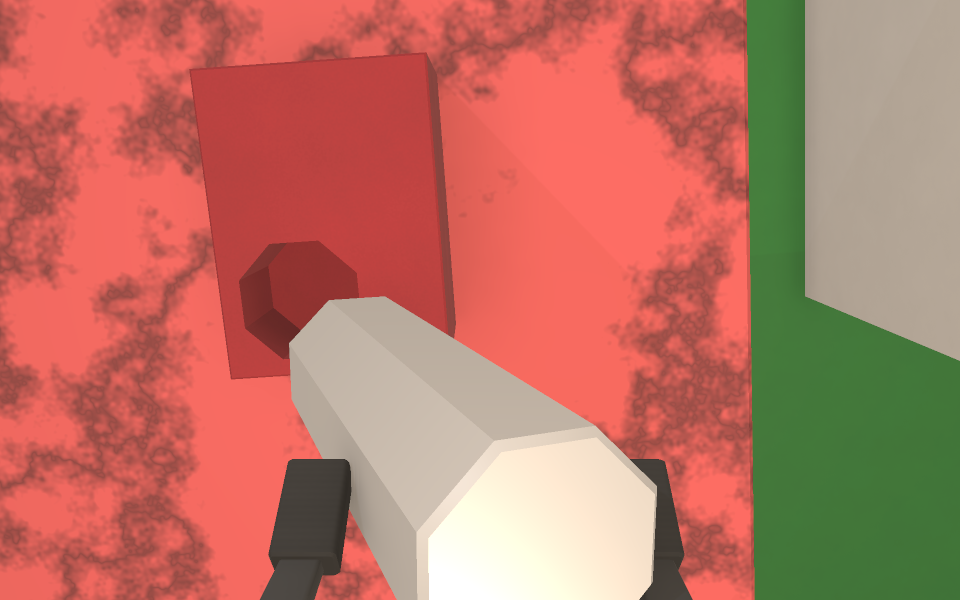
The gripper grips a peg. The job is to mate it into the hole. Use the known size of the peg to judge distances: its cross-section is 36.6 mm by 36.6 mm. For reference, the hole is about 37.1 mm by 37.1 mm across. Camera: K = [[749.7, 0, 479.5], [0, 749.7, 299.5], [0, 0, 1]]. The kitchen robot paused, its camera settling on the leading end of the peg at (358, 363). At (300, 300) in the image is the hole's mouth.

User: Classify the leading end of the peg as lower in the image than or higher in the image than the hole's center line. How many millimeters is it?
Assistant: lower, 10.9 mm
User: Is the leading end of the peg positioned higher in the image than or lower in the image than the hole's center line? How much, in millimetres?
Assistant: lower, 10.9 mm
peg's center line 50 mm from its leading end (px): (412, 421)
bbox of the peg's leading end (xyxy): [293, 300, 418, 425]
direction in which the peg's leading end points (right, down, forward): [-0.38, -0.17, 0.91]
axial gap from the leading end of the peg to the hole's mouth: 34.4 mm
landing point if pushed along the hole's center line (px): (375, 334)
